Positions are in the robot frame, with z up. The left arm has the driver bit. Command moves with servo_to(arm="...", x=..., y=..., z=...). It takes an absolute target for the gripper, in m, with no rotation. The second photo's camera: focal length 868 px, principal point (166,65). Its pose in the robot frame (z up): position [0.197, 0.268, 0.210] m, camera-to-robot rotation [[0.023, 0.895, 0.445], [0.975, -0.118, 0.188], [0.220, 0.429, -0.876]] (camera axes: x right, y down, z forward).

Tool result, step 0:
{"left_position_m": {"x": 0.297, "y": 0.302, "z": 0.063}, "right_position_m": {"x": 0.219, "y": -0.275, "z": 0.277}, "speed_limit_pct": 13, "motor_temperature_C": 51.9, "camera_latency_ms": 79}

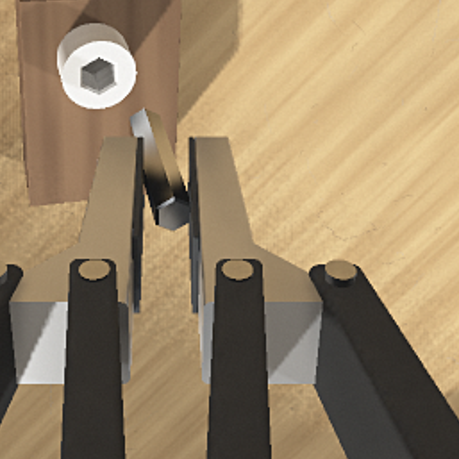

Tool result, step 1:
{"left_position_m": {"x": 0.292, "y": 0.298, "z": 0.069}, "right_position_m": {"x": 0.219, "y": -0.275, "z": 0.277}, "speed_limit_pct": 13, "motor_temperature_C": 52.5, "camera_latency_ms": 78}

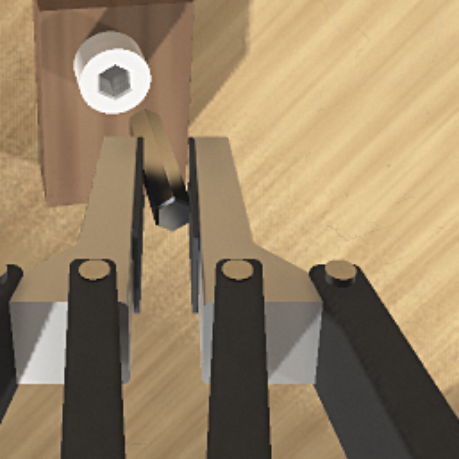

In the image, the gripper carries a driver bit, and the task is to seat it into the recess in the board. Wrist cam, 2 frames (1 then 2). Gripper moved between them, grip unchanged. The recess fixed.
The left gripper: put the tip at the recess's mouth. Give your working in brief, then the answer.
Now at {"x": 0.292, "y": 0.298, "z": 0.069}
Move by {"x": -0.002, "y": -0.003, "z": -0.017}
x: 0.292 - 0.002 = 0.290
y: 0.298 - 0.003 = 0.295
z: 0.069 - 0.017 = 0.052
=> servo_to(arm="left", x=0.290, y=0.295, z=0.052)
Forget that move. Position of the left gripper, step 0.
{"x": 0.297, "y": 0.302, "z": 0.063}
